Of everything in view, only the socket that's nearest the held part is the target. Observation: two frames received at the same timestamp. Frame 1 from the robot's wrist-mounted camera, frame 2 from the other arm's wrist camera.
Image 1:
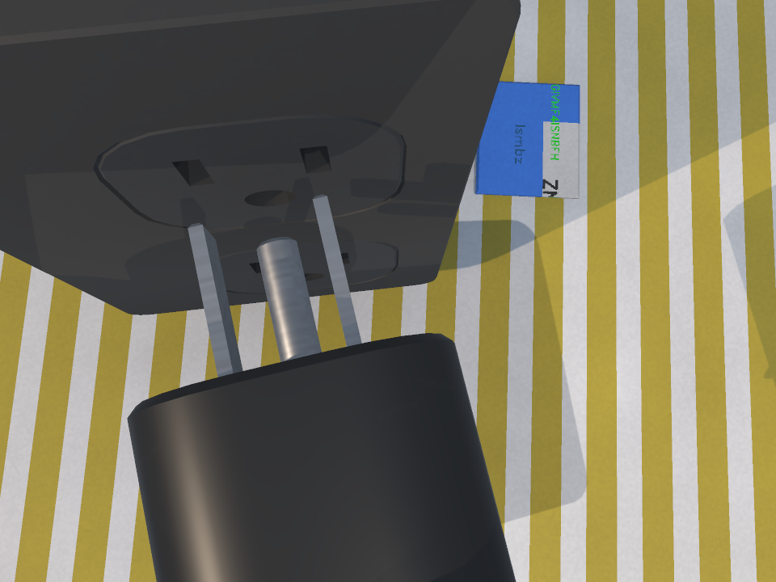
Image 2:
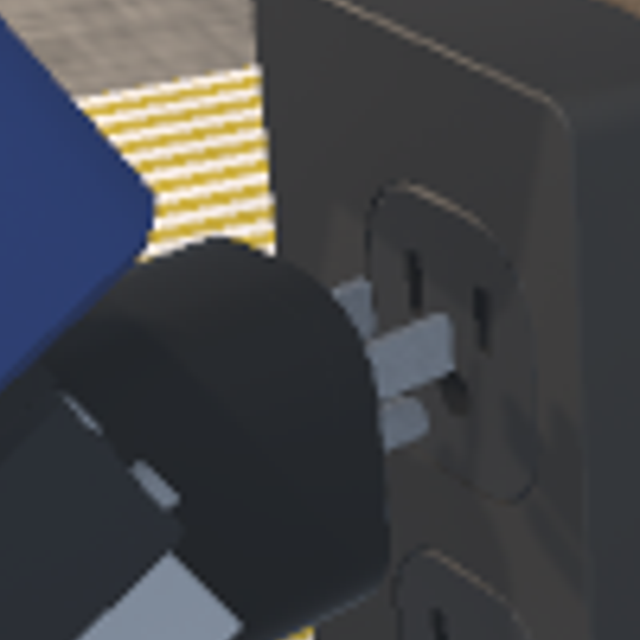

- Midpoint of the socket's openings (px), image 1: (262,182)
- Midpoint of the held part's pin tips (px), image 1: (268,229)
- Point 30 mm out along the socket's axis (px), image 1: (287,459)
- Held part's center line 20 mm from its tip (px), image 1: (308,407)
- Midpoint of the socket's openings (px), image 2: (451,344)
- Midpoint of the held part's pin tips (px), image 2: (412,365)
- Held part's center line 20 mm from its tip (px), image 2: (265,429)
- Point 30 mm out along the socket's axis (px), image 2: (208,425)
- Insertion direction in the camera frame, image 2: [0.74, -0.34, 0.58]
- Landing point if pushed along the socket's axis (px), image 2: (451,352)
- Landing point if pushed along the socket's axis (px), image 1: (264,185)
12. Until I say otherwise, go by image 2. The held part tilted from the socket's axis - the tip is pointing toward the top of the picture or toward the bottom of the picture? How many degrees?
4 degrees up
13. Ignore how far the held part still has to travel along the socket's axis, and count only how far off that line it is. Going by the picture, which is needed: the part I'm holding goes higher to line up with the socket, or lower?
higher
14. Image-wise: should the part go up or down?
Up
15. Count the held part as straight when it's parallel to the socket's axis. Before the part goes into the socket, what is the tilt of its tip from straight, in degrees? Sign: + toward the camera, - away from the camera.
-6°
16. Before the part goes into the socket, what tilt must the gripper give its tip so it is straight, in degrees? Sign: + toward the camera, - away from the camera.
+6°
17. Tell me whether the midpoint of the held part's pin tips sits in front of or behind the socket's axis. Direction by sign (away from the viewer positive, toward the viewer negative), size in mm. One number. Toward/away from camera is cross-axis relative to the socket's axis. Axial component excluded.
0
